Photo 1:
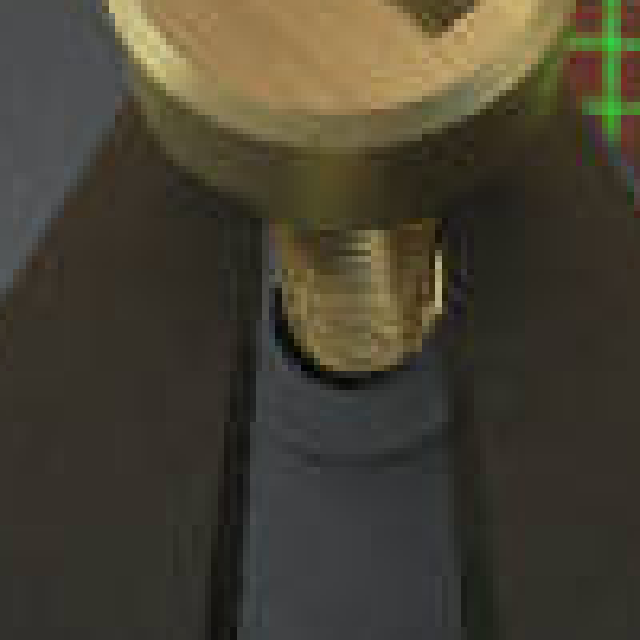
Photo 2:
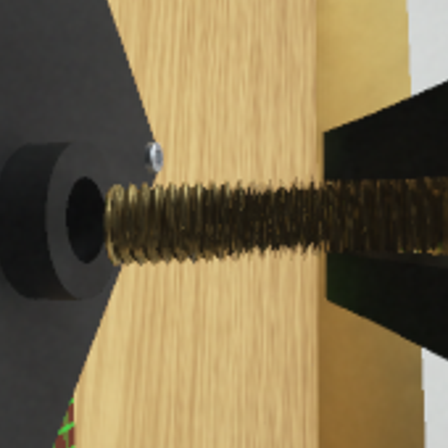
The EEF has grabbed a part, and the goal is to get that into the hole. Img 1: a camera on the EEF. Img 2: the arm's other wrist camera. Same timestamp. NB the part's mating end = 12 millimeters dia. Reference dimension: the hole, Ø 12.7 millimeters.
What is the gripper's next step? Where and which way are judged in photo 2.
Swing the part's back end 10.6° toward the camera, pivoting on its tip. Shift the part 1 mm up in the image. Then push it straight in.
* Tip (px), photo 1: (361, 302)
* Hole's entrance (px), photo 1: (349, 308)
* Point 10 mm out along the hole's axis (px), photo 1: (347, 290)
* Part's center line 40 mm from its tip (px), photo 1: (348, 69)
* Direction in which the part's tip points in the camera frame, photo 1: [0.02, 0.47, 0.88]
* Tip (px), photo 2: (112, 225)
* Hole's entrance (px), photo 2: (87, 219)
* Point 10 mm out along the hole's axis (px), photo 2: (150, 217)
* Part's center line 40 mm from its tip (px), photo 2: (401, 213)
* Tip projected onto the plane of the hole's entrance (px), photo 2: (87, 226)
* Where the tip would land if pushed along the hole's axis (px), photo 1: (361, 309)
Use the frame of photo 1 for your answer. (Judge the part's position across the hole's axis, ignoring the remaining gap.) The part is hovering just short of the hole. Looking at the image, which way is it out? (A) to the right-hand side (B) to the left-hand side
A
